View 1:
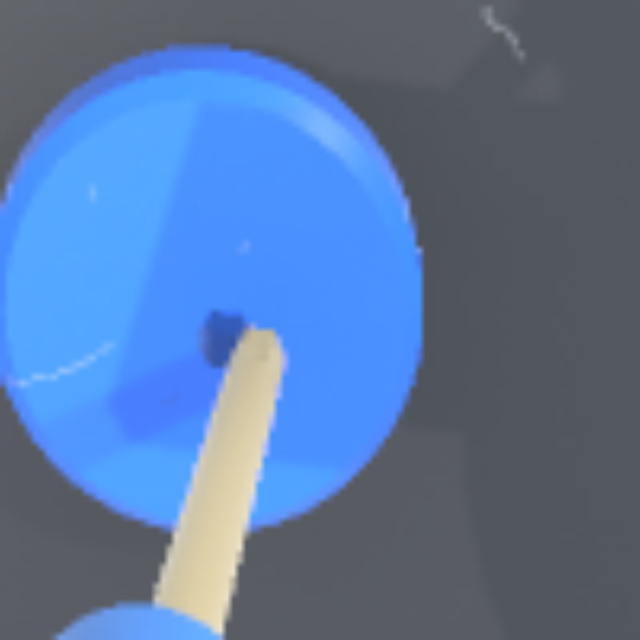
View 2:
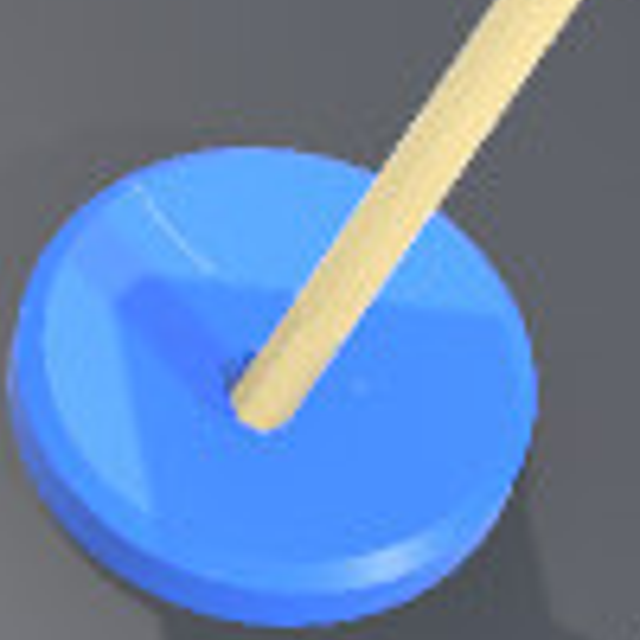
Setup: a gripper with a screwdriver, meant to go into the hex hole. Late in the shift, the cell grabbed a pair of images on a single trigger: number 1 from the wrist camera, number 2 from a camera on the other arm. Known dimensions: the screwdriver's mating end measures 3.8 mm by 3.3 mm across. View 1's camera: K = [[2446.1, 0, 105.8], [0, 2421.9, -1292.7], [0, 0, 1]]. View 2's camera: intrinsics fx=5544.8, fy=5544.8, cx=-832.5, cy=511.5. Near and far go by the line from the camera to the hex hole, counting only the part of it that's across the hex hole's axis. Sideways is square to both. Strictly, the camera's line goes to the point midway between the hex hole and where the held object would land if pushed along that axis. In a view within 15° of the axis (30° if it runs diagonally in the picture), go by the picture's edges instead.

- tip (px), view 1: (259, 354)
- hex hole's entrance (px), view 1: (224, 340)
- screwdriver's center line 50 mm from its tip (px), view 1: (194, 590)
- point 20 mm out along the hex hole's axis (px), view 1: (224, 509)
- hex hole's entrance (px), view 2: (254, 379)
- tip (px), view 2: (257, 411)
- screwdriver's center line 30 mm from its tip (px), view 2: (469, 100)
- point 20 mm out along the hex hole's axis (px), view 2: (315, 205)
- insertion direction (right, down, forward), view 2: [-0.01, 0.48, 0.88]
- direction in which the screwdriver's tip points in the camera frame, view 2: [-0.25, 0.57, 0.78]
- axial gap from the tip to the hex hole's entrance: 0.6 mm
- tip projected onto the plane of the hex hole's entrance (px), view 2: (255, 415)
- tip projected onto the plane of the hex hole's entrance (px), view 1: (259, 349)
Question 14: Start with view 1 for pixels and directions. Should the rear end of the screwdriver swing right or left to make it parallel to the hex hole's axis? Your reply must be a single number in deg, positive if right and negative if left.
4
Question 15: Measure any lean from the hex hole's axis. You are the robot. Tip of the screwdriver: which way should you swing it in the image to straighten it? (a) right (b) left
b
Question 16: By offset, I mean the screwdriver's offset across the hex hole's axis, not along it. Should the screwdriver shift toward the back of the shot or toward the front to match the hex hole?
Toward the front
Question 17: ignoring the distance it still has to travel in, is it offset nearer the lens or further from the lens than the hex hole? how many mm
further from the lens, 0.6 mm
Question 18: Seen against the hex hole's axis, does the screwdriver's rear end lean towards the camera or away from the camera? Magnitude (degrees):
towards, 15°
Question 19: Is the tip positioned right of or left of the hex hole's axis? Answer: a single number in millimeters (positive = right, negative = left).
2.5
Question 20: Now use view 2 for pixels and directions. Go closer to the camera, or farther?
Farther.
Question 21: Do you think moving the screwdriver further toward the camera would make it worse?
Yes
